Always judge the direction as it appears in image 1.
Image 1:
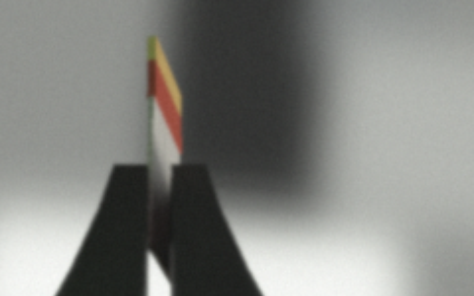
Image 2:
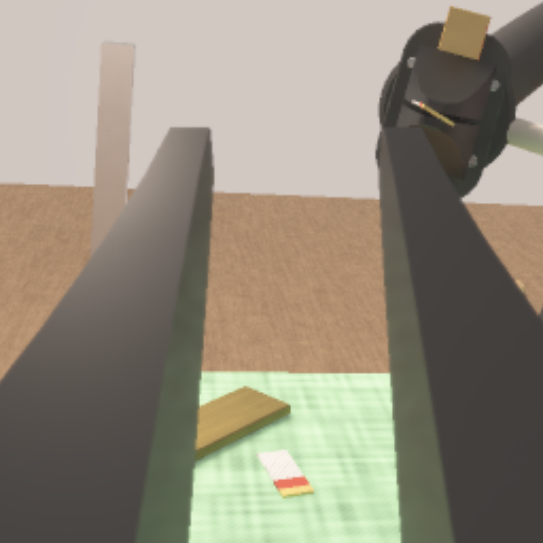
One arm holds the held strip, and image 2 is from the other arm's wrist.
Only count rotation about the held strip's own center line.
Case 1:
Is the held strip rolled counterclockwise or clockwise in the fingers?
Counterclockwise

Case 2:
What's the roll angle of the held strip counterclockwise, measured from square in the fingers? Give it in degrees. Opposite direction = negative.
16
